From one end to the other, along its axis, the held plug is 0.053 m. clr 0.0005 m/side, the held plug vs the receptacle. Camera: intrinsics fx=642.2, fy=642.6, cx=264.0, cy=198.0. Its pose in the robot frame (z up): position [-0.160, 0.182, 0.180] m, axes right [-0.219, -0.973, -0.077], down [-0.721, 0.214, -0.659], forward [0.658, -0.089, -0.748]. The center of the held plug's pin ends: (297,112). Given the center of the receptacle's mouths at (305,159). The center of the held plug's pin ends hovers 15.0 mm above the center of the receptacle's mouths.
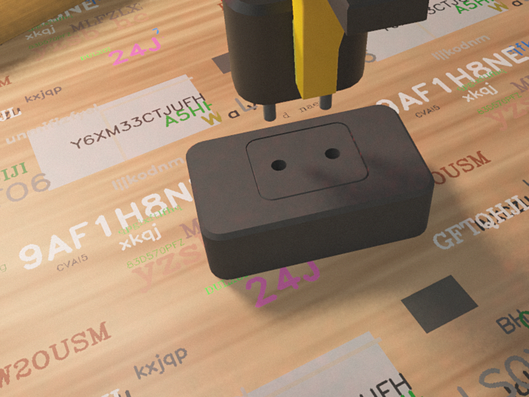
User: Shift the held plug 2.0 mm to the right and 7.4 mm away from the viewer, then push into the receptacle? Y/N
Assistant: No. That move goes the wrong way. Tilt the held plug's back end 6° away from the viewer, pivoting on its bottom. Shift the held plug 2.0 mm to the right and 7.4 mm toward the viewer. Then slide it straight in.
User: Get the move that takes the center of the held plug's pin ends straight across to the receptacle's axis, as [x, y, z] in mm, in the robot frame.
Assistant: [-7.7, -0.2, 0.0]
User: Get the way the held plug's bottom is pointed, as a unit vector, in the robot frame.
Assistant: [0.11, 0.00, -0.99]
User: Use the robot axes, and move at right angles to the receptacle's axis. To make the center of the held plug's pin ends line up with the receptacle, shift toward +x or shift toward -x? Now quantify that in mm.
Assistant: -x, 7.7 mm
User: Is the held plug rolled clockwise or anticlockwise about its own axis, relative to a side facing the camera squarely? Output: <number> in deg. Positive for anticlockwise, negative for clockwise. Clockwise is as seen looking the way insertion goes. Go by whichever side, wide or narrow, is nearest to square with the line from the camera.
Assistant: 14
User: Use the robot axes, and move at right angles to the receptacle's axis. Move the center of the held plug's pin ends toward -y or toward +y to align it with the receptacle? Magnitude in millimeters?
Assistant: -y, 0.2 mm
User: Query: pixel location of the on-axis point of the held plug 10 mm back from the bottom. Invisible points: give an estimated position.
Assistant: (297,90)
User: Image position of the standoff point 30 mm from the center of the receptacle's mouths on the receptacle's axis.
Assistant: (302,90)
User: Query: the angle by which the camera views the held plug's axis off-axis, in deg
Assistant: 43°
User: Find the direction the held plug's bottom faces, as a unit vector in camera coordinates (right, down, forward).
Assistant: [0.05, 0.58, 0.81]
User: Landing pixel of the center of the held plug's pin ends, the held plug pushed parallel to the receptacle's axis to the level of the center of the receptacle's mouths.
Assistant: (299,144)
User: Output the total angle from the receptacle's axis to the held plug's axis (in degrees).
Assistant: 6°
